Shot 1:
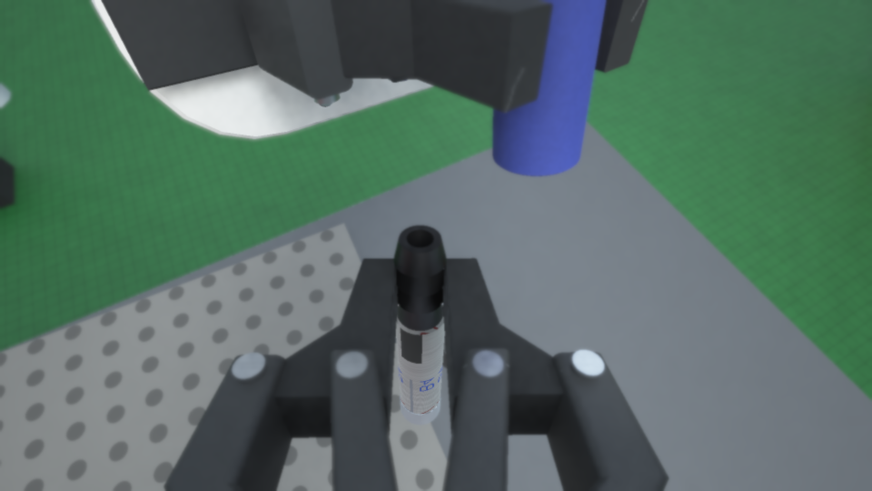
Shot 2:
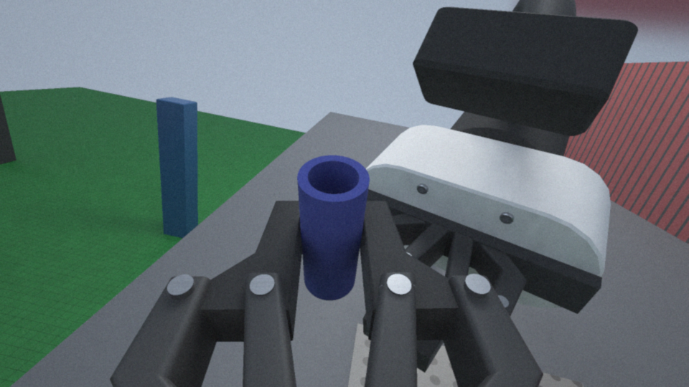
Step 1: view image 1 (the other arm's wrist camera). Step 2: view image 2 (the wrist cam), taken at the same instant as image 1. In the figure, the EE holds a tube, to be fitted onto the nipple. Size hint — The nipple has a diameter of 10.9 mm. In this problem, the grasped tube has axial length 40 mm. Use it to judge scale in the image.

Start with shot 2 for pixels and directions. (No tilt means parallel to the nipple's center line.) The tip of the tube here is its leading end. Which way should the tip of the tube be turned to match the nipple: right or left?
Right
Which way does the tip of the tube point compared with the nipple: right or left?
Left
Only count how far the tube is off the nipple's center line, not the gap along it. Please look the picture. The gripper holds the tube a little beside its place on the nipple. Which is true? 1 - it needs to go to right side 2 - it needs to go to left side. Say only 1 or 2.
1
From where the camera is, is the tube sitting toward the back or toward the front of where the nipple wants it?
back
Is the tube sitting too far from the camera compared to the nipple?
Yes
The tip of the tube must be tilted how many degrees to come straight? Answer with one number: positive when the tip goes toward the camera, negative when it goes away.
+5°
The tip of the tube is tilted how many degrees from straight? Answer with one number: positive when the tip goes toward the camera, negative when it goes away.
-5°
